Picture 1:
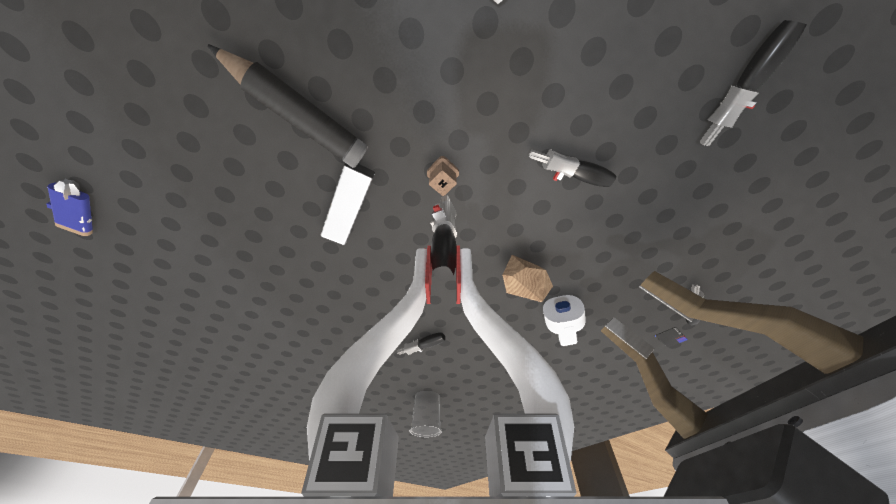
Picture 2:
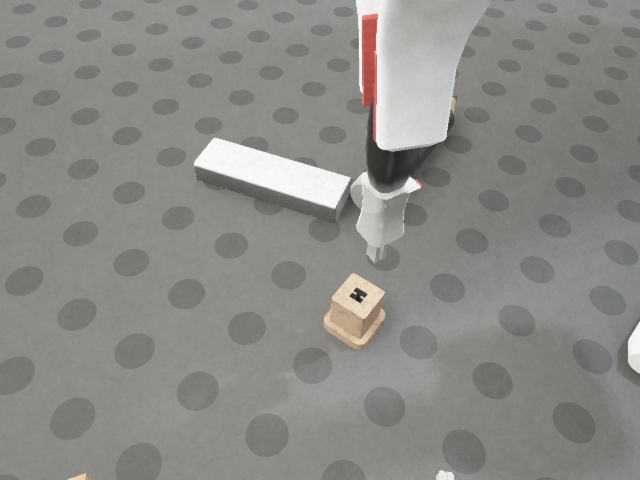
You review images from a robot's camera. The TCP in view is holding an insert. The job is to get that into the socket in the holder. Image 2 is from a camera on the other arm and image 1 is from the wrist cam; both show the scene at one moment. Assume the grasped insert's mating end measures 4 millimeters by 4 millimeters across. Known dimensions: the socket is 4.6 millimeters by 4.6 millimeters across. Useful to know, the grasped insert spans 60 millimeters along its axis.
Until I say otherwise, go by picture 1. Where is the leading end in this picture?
(445, 198)

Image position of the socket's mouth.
(442, 183)

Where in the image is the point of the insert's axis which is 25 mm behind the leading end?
(444, 224)

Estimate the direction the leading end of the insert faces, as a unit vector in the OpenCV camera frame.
[0.01, -0.68, 0.74]

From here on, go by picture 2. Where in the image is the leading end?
(375, 257)

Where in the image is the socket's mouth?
(358, 295)

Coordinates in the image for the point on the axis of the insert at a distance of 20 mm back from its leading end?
(382, 210)

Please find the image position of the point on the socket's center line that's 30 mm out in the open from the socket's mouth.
(368, 236)

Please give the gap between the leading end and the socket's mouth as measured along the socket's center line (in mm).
22

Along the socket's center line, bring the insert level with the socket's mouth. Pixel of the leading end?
(367, 299)

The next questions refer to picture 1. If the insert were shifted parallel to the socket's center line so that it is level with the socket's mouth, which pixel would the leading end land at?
(445, 179)

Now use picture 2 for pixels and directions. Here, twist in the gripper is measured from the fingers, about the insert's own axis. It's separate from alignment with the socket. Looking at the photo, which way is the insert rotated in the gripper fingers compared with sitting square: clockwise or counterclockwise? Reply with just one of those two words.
counterclockwise

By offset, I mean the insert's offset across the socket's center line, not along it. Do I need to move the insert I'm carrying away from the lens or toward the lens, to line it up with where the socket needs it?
I need to move it away from the lens.

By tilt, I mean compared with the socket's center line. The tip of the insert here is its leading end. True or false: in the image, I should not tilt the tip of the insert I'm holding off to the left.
False

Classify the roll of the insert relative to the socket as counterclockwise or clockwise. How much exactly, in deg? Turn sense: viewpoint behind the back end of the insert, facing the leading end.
23.0° clockwise
